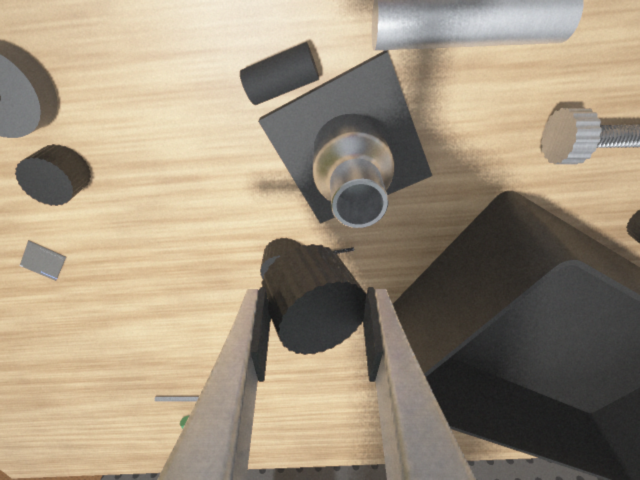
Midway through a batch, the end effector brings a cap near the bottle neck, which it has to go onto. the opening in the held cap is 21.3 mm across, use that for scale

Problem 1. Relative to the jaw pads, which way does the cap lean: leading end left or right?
Left
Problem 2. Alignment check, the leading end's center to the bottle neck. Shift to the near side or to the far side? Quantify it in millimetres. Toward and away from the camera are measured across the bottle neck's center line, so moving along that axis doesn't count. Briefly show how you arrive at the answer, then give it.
Leading end at [302, 279], bottle neck at [359, 205]
Gap along the axis ≈ 32.5 mm
Pushed straight on, it lands at [305, 219]
Its miss has a component of 10.1 px to the far side
Scale that way ≈ 2.39 px/mm
Offset = 10.1 / 2.39 = 4.2 mm
=> Near side, 4.2 mm
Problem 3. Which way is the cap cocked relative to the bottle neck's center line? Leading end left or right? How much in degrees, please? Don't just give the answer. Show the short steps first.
Leading end at [302, 279]
10 mm back along its center line: [315, 303]
If it were straight, that would be at [301, 305]
The difference has a component of 14.2 px right
At about 3.75 px/mm, that's 14.2 / 3.75 = 3.8 mm
Its tail end leans asin(3.8 / 10) = 22° that way, so its leading end points left
=> Left, 22 degrees
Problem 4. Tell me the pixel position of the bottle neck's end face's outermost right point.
[387, 203]
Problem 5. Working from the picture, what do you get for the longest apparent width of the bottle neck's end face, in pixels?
55 px
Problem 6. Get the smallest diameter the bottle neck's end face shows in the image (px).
47 px
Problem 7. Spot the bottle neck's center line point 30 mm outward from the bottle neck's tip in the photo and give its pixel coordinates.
[370, 258]
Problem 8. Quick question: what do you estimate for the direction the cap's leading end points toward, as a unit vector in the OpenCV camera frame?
[-0.38, -0.52, 0.77]
